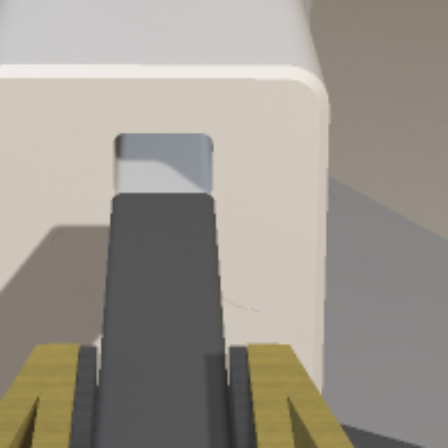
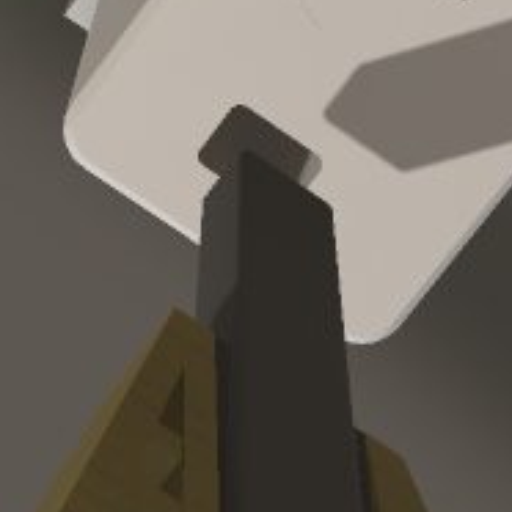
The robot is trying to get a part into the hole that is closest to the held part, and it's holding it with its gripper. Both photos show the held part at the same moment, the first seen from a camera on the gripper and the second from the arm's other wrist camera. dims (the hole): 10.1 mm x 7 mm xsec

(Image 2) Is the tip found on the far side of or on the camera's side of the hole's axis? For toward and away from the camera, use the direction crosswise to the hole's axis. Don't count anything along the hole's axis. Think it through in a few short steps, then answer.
Image 2: tip at (267, 207), hole at (260, 160)
Image 1: tip at (163, 225), hole at (163, 165)
Let g be the gap along the axis, d the offset away from image 2's camera, and s the offset to the right in image 2
s ≈ 0.6 mm
In image 2 it looks 4.0 mm out along the axis: 0.35 g + 0.94 d = 4.0
In image 1 it looks 5.7 mm out along the axis: 0.36 g - 0.75 d + 0.55 s = 5.7
Solving: g = 13.4 mm, d = -0.7 mm
=> camera's side
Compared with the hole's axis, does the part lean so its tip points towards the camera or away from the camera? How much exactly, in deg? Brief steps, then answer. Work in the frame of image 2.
If it were straight, the part would be seen about 22° from end-on
It's seen about 22° from end-on
Its back end leans 22 - 22 = 0°
=> 0°
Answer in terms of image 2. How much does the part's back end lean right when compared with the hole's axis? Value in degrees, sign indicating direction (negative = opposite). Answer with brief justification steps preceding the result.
Tip at (267, 207)
30 mm back along its center line: (270, 367)
If it were straight, that would be at (270, 367)
The difference has a component of 0.0 px right
At about 14.21 px/mm, that's 0.0 / 14.21 = 0.0 mm
Its back end leans asin(0.0 / 30) = 0° that way
=> 0
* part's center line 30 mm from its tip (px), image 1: (163, 374)
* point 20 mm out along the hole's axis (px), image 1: (163, 244)
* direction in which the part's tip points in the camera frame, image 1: [0.00, -0.23, 0.97]
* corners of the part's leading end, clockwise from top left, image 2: (243, 145), (336, 209), (291, 267), (198, 205)
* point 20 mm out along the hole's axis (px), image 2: (260, 246)
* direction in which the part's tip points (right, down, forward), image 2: [0.00, -0.23, 0.97]
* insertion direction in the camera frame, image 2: [0.00, -0.23, 0.97]
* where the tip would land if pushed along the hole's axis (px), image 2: (266, 152)
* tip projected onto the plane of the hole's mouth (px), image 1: (163, 174)
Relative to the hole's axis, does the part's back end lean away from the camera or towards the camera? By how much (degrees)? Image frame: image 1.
0°
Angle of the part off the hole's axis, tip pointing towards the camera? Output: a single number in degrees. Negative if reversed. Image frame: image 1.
0
